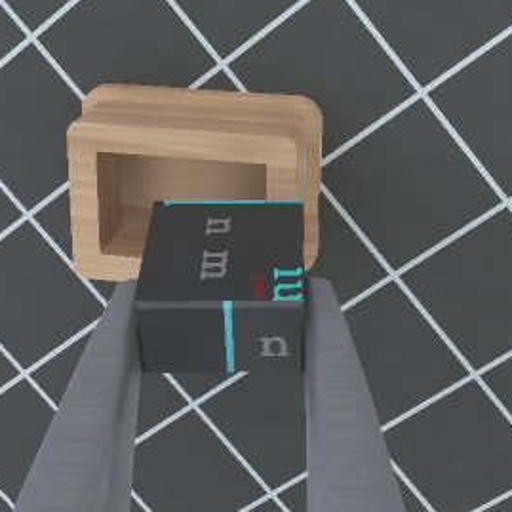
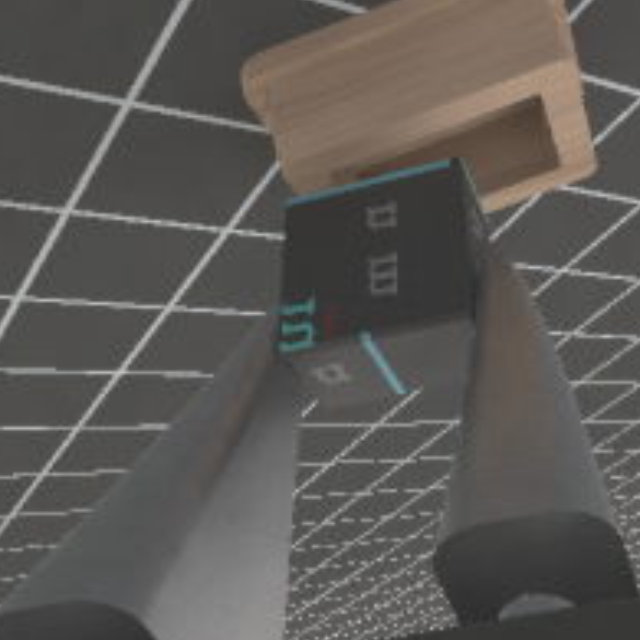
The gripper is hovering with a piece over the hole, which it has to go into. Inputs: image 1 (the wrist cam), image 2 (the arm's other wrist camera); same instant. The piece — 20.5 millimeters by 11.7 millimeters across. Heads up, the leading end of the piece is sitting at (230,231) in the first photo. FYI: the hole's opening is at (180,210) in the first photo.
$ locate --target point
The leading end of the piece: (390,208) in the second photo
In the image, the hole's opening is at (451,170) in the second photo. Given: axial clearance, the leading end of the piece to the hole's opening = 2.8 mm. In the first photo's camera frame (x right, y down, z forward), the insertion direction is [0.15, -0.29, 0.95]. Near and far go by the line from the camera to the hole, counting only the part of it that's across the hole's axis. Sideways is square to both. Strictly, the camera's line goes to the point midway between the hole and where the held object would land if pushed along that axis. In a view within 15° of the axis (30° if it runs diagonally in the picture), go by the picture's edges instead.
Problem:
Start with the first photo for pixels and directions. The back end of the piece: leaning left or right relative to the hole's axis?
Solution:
right
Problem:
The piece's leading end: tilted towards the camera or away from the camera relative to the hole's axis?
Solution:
towards
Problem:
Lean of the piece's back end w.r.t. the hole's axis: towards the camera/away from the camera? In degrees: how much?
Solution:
away, 7.2°
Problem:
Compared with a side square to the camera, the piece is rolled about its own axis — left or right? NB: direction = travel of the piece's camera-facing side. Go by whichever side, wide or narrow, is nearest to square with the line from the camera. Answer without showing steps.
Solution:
left
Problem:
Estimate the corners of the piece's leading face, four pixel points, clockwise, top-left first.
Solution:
(159,201), (298,200), (298,260), (164,261)
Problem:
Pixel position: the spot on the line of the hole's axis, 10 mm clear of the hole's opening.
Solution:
(161,239)
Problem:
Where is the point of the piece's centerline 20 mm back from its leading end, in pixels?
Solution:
(221,331)
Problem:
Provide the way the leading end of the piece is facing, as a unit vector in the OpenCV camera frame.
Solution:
[-0.01, -0.50, 0.87]
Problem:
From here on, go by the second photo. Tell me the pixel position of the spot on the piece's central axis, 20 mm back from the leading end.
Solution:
(394,352)
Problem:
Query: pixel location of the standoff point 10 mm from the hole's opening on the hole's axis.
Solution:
(474,242)
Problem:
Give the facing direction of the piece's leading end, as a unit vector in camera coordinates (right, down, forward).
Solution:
[-0.08, -0.81, 0.59]
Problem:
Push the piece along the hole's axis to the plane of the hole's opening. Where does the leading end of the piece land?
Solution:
(384,188)
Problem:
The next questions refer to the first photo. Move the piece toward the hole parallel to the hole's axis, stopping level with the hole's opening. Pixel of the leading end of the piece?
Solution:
(234,223)
